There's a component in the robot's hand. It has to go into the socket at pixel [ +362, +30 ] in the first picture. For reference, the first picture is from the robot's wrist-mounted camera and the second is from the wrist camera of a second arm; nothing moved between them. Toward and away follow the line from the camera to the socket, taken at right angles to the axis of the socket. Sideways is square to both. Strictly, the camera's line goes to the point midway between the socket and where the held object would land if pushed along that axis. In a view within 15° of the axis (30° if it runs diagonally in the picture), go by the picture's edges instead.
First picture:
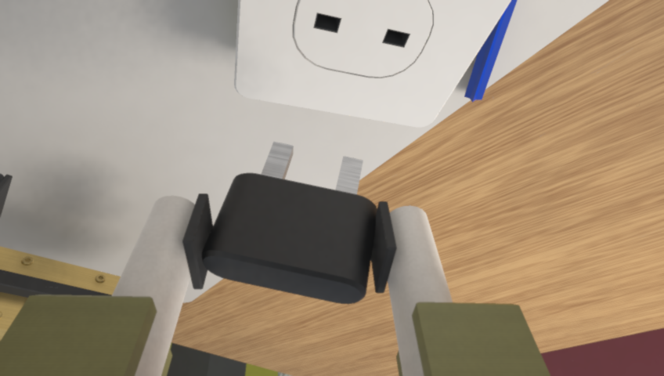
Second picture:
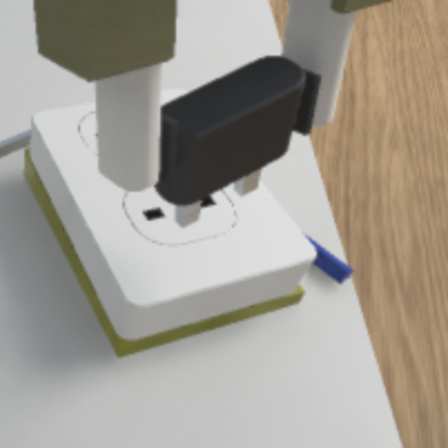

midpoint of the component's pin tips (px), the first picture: (318, 153)
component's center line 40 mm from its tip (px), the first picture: (285, 269)
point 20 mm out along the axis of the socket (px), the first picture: (365, 74)
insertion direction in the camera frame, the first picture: [-0.02, -0.83, 0.56]
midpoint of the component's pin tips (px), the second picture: (216, 205)
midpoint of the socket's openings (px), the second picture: (179, 207)
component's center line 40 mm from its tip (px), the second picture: (229, 103)
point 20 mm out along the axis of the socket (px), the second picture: (192, 168)
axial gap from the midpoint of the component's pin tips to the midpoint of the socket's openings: 29.3 mm
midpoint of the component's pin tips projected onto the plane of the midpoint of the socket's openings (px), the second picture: (194, 264)
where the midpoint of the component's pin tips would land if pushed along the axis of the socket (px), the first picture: (319, 89)
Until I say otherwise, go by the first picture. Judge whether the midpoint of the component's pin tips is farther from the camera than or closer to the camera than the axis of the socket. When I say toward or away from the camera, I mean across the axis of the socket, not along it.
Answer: farther
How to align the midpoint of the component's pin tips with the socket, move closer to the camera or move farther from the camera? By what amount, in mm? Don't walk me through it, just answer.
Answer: closer, 22.9 mm
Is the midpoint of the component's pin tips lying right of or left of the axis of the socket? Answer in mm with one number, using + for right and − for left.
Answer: -14.5
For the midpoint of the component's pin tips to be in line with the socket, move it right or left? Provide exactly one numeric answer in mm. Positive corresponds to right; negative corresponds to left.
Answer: 14.5
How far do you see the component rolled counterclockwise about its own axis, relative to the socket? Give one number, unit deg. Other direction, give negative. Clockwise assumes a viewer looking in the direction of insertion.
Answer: 8
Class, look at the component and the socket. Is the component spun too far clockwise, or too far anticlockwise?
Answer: anticlockwise
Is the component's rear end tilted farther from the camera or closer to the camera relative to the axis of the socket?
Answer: closer
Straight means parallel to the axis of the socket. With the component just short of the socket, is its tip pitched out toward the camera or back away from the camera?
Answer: Back away from the camera
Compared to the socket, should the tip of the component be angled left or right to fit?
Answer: Left.
